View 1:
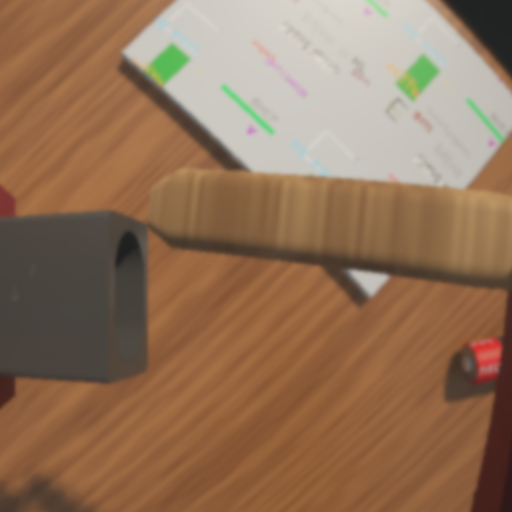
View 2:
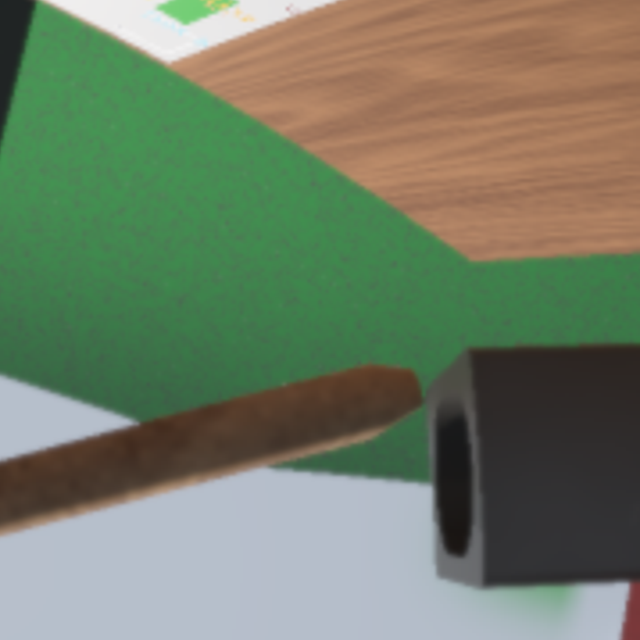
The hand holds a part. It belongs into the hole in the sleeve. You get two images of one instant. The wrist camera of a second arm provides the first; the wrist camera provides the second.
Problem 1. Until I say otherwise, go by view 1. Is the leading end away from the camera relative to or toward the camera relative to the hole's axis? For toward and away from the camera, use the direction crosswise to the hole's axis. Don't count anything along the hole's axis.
away
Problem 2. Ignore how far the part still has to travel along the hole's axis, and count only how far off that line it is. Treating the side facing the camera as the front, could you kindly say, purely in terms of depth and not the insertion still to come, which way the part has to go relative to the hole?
Toward the front
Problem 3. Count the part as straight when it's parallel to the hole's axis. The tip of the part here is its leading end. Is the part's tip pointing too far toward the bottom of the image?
No
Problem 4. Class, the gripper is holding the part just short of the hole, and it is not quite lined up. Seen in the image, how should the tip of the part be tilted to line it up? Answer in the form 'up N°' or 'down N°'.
down 6.8°
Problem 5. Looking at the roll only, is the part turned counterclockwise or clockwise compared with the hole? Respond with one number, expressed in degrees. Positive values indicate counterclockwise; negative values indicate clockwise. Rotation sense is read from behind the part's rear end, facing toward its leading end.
+1.4
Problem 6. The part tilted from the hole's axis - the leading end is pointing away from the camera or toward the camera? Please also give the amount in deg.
12.9 degrees away
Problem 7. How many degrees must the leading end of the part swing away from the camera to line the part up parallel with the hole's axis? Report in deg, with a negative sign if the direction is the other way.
-12.9
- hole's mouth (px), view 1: (130, 297)
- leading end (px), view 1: (154, 207)
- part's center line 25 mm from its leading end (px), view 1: (315, 220)
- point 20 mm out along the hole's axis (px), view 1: (276, 297)
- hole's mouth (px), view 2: (451, 475)
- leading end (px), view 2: (410, 392)
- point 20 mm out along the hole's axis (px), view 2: (192, 487)
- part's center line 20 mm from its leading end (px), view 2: (195, 447)
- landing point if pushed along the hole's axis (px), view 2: (421, 391)
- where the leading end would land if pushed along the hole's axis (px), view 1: (148, 207)
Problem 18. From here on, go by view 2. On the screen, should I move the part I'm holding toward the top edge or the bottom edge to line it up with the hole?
bottom
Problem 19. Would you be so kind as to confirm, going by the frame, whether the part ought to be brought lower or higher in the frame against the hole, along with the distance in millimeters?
Lower, 6.9 mm
